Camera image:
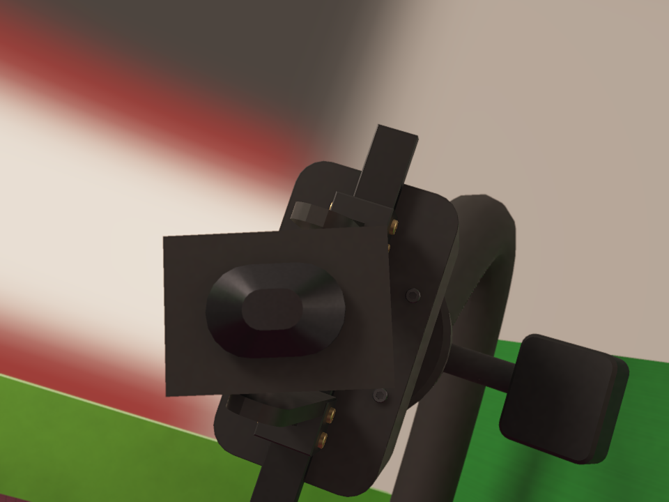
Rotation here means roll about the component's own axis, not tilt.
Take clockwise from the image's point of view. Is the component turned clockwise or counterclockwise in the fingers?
counterclockwise
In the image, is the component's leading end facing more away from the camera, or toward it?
toward
